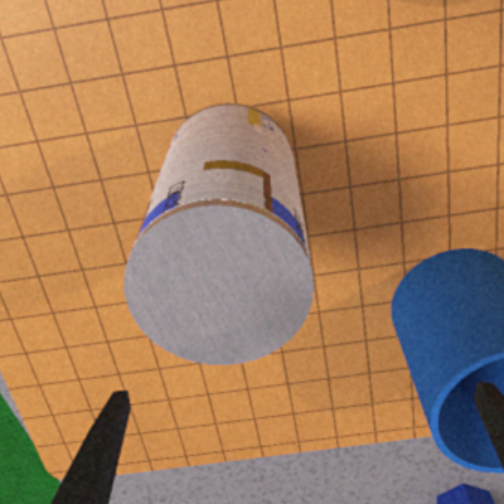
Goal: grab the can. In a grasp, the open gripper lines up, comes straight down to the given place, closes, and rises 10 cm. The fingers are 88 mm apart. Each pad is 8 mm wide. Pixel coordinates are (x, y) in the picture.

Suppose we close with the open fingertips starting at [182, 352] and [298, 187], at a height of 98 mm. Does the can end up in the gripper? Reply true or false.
true
